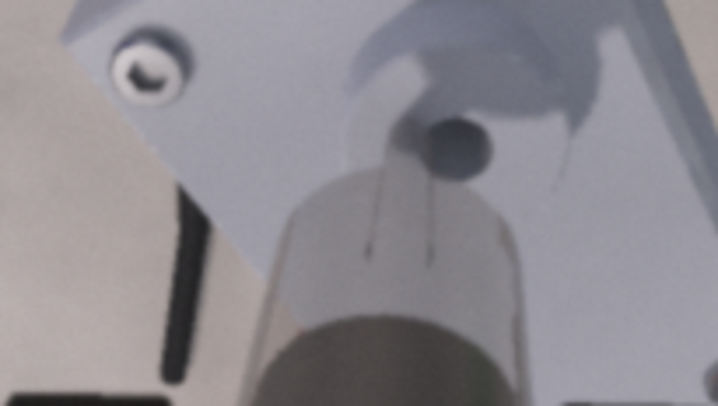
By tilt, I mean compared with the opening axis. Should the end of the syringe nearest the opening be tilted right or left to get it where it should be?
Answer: left

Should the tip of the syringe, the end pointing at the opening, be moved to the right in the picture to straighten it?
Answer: No

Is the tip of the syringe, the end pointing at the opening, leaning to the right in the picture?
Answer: Yes

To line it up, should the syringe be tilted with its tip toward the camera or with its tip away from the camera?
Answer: Tilt it 6° with its tip toward the camera.

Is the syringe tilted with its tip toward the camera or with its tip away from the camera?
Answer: It's tilted 6° with its tip away from the camera.

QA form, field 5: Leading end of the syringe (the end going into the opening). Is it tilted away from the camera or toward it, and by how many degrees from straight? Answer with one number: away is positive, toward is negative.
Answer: 6°

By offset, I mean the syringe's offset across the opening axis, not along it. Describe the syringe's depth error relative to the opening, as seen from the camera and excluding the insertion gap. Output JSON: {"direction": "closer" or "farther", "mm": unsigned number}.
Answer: {"direction": "closer", "mm": 1.5}

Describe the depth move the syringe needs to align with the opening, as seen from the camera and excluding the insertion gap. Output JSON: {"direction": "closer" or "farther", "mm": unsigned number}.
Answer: {"direction": "farther", "mm": 1.5}

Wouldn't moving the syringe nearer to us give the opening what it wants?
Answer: No

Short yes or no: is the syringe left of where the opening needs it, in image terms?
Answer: Yes

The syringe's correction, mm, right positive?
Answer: 3.8 mm
